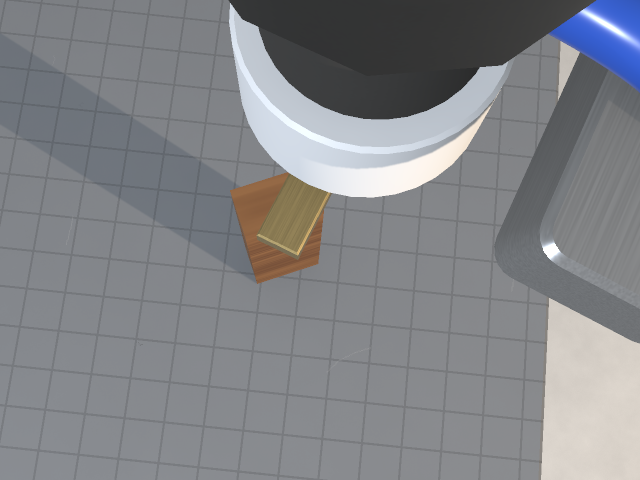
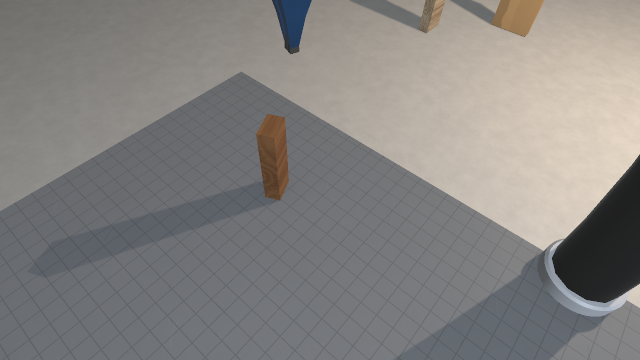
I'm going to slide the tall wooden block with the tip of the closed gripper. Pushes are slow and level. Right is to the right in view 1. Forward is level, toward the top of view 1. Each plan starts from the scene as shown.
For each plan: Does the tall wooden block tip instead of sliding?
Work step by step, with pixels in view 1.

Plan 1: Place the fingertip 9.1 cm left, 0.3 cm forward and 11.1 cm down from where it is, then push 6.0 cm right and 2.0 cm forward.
Center of mass: (279, 231)
Path: (133, 236) to (267, 194)
The push is 9.5 cm up, and the edge of the base is 2.0 cm past the center of mass.
Tipping takes table friction over about 0.2, and most tables have more.
Answer: Yes.

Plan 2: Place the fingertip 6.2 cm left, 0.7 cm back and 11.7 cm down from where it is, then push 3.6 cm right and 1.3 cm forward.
Center of mass: (279, 231)
Path: (197, 260) to (276, 232)
The push is 9.0 cm up, and the edge of the base is 1.9 cm past the center of mass.
Tipping takes table friction over about 0.2, and most tables have more.
Answer: Yes.
